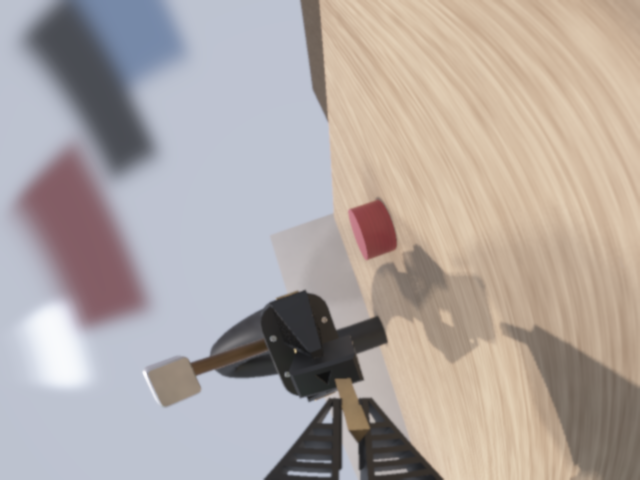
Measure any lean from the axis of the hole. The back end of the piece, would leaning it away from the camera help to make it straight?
Yes
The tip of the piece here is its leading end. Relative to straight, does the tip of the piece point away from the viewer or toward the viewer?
away
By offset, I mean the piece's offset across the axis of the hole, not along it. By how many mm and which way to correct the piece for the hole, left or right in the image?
9 mm left
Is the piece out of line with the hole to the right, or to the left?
right
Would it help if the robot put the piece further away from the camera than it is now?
Yes
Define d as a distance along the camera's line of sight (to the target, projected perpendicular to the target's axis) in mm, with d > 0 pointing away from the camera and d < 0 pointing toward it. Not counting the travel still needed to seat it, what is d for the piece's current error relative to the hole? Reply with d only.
-5
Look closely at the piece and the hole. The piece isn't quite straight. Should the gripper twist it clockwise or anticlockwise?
anticlockwise
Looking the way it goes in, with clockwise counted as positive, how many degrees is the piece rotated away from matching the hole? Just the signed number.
+20
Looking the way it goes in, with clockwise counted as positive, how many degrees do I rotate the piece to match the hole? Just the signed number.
-20
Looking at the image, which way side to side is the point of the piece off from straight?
Left
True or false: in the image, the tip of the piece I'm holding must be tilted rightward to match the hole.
True
